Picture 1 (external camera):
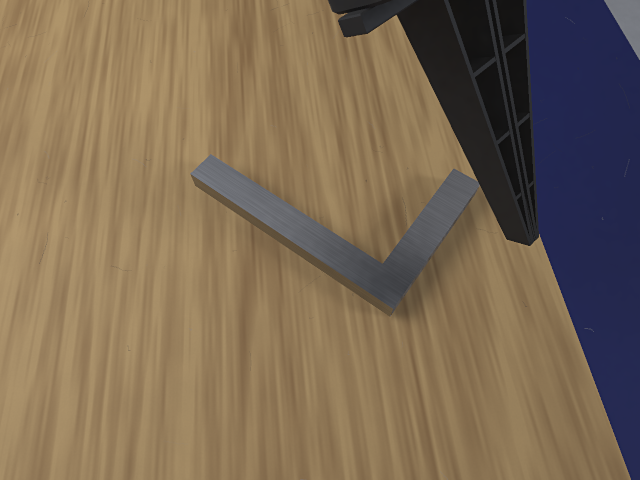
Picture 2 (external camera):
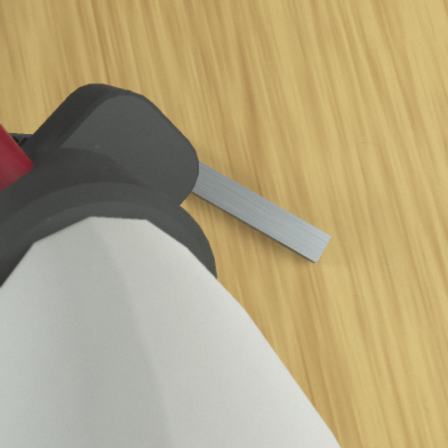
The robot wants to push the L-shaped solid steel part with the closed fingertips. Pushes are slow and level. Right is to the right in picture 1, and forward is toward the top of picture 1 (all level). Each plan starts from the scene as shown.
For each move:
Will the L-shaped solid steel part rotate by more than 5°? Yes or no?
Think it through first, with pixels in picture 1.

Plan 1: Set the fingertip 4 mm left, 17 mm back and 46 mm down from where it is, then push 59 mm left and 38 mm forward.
Center of mass: (343, 229)
Path: (488, 307) to (373, 244)
Looking along the push, its line passes 1 mm right of the center of mass.
That leaves almost no lever to turn it.
Answer: No

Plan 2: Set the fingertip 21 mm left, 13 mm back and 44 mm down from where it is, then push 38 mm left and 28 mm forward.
Center of mass: (343, 229)
Path: (456, 299) to (381, 252)
The line of the push goes through the center of mass.
That leaves almost no lever to turn it.
Answer: No

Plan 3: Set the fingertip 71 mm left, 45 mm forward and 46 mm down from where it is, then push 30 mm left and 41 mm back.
Center of mass: (343, 229)
Path: (358, 207) to (306, 270)
Looking along the push, its line passes 1 mm right of the center of mass.
That leaves almost no lever to turn it.
Answer: No

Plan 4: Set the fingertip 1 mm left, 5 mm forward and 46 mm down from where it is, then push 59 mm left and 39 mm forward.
Center of mass: (343, 229)
Path: (487, 268) to (376, 207)
Looking along the push, its line passes 24 mm right of the center of mass.
Pushing on the right turns it counterclockwise.
Answer: Yes

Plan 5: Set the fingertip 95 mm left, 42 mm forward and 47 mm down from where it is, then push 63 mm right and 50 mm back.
Center of mass: (343, 229)
Path: (317, 213) to (435, 292)
The line of the push goes through the center of mass.
That leaves almost no lever to turn it.
Answer: No
